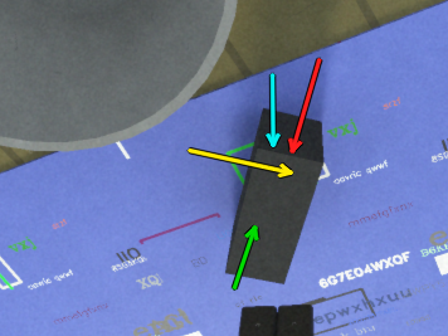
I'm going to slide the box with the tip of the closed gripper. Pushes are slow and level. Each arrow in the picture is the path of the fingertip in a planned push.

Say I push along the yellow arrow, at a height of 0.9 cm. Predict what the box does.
It slides, and turns clockwise by about 35° (seen from above).
